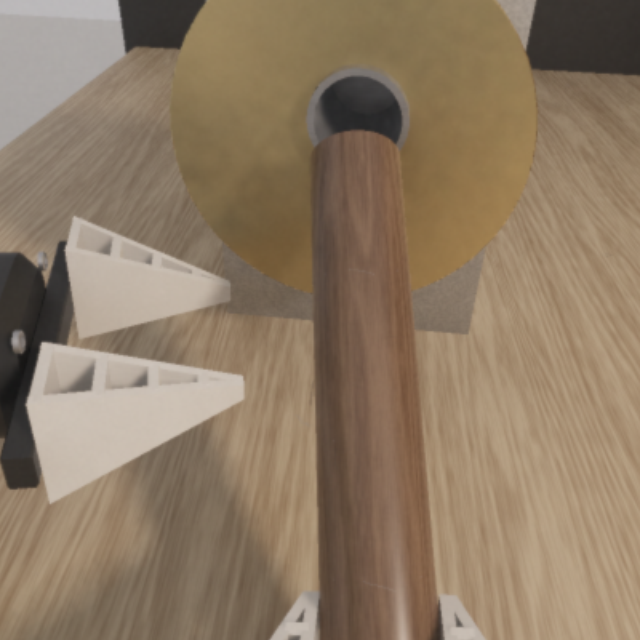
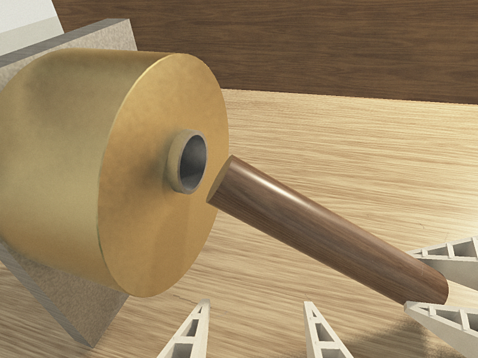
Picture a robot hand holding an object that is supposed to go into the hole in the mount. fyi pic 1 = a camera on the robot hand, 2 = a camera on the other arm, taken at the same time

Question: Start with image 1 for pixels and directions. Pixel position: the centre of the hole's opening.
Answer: x=357, y=122
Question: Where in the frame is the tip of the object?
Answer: x=354, y=160
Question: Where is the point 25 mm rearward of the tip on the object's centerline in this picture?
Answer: x=359, y=245
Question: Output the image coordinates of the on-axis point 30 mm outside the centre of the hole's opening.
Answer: x=348, y=163
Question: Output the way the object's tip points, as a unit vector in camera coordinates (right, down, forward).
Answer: [-0.04, -0.93, 0.37]
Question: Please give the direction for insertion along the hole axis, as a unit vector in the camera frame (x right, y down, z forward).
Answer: [0.09, -0.58, 0.81]
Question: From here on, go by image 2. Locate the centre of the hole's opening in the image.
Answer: x=194, y=162
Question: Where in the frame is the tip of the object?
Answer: x=219, y=178
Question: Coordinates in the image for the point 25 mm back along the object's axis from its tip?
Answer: x=268, y=205
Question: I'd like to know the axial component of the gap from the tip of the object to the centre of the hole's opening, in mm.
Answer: 10.5
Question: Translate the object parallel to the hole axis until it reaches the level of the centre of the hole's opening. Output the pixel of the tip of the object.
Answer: x=196, y=174
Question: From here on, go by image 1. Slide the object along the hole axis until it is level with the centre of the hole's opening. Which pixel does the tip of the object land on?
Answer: x=357, y=146
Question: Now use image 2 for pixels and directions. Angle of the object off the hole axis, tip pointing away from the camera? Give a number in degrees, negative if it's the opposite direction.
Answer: -29
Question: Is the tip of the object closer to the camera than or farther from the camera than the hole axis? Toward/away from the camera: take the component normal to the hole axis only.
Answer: Farther
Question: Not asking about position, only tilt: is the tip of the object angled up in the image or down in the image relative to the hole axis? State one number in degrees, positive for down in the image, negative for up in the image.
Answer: -18
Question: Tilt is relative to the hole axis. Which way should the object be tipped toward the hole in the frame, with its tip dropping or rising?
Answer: dropping
